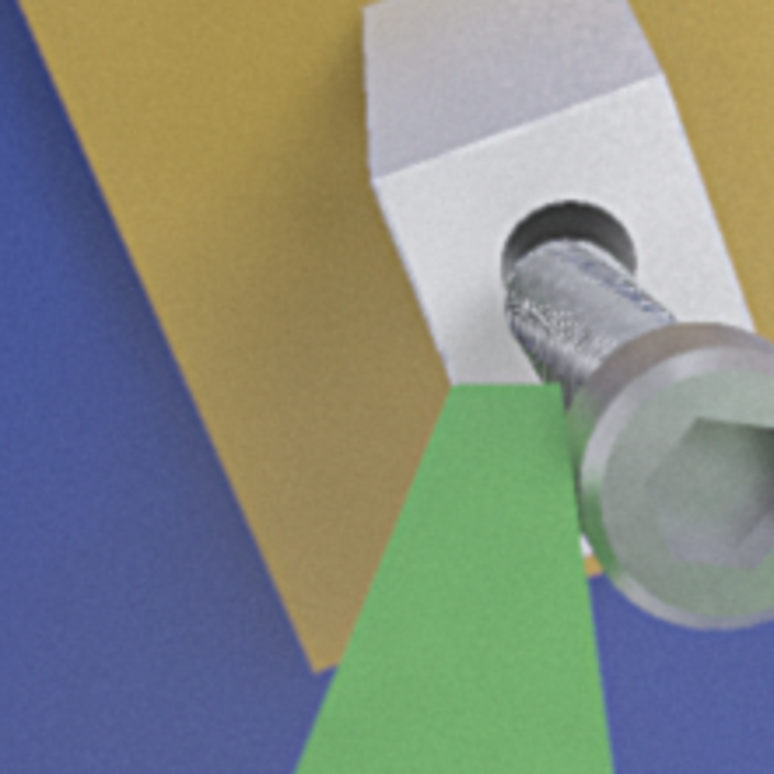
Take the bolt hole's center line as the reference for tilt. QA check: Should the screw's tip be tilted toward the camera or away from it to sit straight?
The tip should be tilted 9.0° toward the camera.
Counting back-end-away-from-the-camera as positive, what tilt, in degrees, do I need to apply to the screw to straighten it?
9.0 degrees
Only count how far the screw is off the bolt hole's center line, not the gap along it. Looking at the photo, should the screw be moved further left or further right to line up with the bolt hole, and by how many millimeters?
Further right, 0.8 mm
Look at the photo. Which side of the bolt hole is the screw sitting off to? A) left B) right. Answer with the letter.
A
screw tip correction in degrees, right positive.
5.4
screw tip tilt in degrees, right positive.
-5.4
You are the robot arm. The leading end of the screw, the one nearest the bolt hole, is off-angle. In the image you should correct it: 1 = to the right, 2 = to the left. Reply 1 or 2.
1
